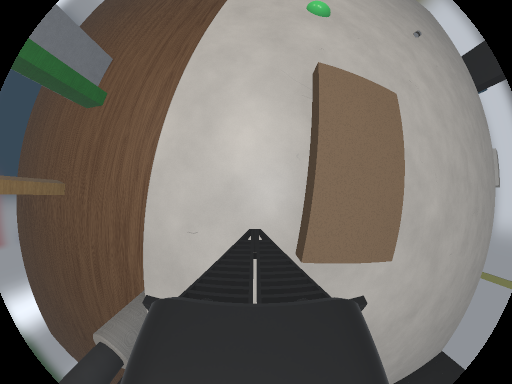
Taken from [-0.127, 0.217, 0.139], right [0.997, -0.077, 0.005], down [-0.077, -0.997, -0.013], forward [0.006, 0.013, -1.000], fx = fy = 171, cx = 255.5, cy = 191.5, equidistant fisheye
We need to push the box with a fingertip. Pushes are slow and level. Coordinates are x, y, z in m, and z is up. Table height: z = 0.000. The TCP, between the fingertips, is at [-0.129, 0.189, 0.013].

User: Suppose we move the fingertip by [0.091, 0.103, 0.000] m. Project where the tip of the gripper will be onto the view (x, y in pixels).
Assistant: [345, 105]

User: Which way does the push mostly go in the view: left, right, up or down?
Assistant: up

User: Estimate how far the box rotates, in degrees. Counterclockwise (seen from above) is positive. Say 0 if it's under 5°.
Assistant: -17

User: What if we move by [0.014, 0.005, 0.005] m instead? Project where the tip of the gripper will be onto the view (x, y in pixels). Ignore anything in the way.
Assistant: [273, 225]

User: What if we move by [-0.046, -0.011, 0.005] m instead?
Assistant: [196, 250]
